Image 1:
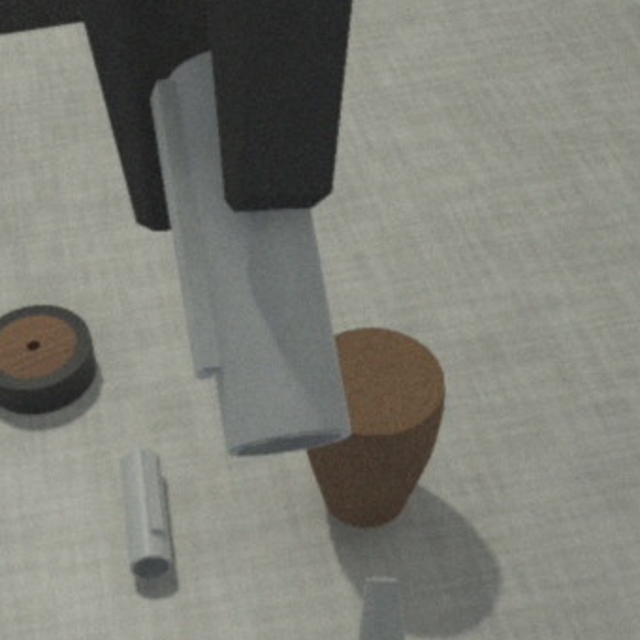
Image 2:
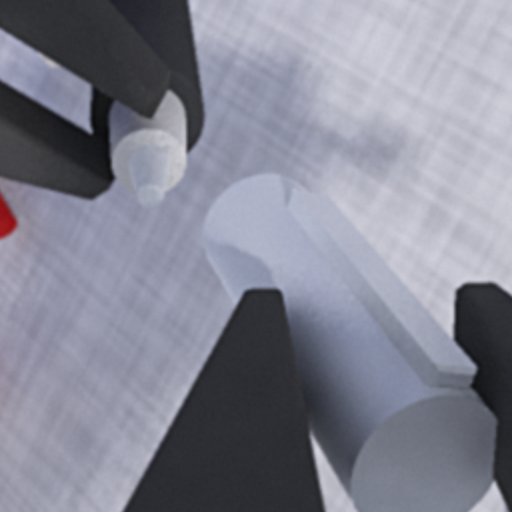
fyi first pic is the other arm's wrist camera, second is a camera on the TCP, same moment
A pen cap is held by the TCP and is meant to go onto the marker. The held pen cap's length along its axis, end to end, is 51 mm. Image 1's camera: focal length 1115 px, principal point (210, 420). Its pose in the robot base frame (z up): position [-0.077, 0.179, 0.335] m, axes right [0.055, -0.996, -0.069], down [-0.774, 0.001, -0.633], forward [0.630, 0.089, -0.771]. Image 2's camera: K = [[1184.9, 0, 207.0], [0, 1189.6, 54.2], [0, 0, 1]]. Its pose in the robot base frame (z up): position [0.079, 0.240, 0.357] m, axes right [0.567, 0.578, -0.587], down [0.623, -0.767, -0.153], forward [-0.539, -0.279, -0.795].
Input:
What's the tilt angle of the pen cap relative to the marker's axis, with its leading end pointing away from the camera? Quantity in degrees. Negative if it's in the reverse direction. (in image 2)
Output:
2
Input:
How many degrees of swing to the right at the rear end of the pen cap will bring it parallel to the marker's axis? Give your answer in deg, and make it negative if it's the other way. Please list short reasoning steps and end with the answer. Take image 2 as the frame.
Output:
Leading end at (259, 227)
50 mm back along its center line: (424, 461)
If it were straight, that would be at (313, 496)
The difference has a component of 114.8 px to the right
At about 10.3 px/mm, that's 114.8 / 10.3 = 11.1 mm
Its rear end leans asin(11.1 / 50) = 13° that way, so its leading end points to the left
=> -13
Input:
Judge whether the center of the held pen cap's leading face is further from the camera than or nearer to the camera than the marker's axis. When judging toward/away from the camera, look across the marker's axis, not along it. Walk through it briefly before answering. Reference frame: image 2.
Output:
Image 2: leading end at (259, 227), marker at (150, 195)
Image 1: leading end at (289, 444), marker at (381, 579)
Let g be the gap along the axis, d the offset away from image 2's camera, and s the offset to the right in image 2
s ≈ 14.8 mm
In image 2 it looks 5.0 mm out along the axis: 0.49 g + 0.87 d - 0.07 s = 5.0
In image 1 it looks 16.9 mm out along the axis: 0.99 g + 0.1 d + 0.1 s = 16.9
Solving: g = 15.8 mm, d = -1.9 mm
=> Nearer
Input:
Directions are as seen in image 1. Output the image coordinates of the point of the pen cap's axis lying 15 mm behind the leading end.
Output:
(270, 332)
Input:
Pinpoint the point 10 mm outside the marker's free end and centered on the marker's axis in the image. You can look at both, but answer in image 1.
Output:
(381, 495)
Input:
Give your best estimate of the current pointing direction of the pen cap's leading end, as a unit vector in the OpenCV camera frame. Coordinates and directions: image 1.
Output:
[0.16, 0.98, -0.16]
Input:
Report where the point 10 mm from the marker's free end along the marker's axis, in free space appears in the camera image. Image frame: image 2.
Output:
(151, 230)
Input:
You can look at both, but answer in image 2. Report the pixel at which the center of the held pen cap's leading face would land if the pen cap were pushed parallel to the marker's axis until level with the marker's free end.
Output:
(248, 172)
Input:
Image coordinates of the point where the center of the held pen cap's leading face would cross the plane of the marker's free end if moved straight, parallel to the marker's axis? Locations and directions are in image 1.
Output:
(289, 566)
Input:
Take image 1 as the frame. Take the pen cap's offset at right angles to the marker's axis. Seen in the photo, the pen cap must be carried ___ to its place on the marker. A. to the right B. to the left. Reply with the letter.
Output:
A
